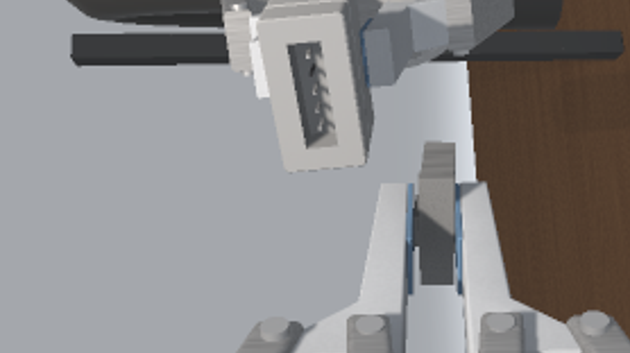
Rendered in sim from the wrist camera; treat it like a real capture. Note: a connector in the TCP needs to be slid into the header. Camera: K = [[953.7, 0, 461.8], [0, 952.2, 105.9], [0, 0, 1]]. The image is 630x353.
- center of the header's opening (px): [313, 96]
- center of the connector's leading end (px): [440, 189]
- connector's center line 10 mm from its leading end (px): [438, 213]
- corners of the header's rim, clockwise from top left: [286, 44], [320, 41], [338, 145], [306, 148]
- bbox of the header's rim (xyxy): [286, 41, 338, 148]
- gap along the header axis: 0.3 mm
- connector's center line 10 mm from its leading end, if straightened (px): [440, 213]
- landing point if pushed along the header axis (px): [440, 189]
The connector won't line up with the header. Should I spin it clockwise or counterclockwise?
Spin it 6° counterclockwise.
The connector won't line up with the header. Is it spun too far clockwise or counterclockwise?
It's spun 6° too far clockwise.
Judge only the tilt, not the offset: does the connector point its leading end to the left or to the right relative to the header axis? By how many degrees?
2 deg right
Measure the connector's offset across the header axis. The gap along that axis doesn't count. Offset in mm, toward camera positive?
-17.6 mm
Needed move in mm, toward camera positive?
17.6 mm
